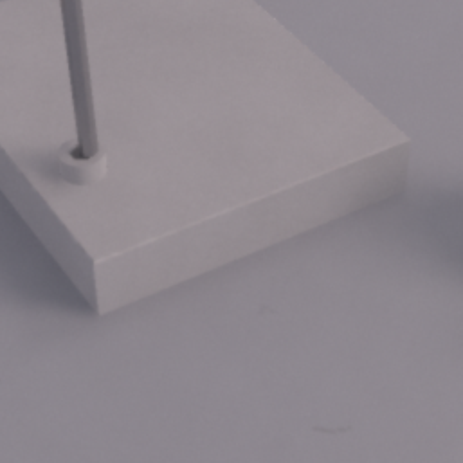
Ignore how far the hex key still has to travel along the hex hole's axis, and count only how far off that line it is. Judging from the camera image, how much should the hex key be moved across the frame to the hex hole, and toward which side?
1.2 mm toward the left
